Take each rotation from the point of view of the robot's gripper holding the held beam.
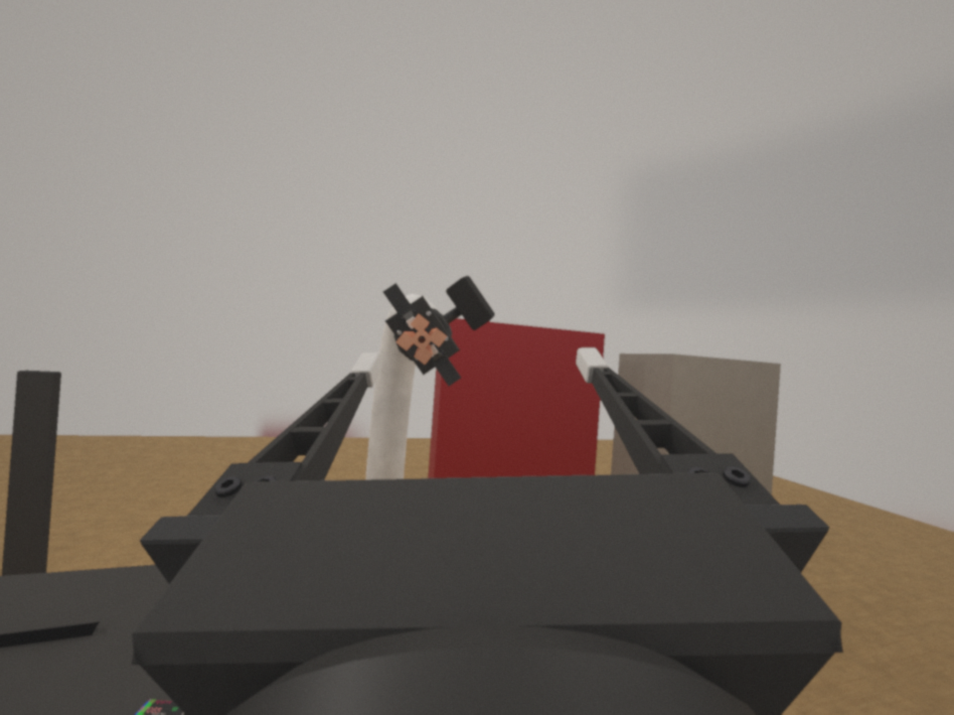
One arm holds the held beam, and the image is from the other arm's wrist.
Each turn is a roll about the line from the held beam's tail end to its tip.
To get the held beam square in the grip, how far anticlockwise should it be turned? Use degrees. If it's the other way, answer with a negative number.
17.4
